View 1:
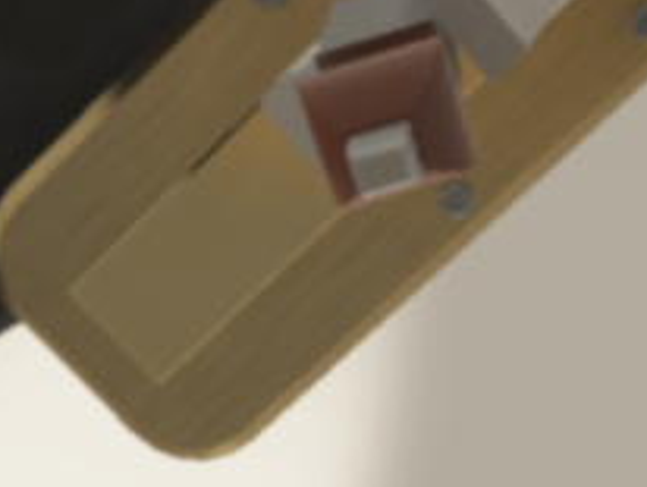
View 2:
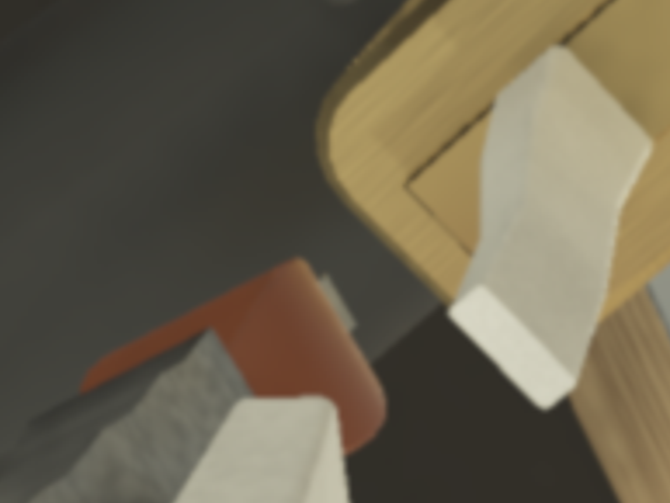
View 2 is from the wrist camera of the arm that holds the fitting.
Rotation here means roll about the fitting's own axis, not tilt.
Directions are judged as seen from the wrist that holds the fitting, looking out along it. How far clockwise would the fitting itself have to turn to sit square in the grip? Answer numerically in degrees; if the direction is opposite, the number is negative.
25.8

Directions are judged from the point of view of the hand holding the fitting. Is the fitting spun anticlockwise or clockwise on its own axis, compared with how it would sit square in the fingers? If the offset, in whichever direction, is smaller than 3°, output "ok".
Anticlockwise

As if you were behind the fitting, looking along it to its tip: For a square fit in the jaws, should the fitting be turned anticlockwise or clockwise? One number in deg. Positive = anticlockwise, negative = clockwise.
-25.8
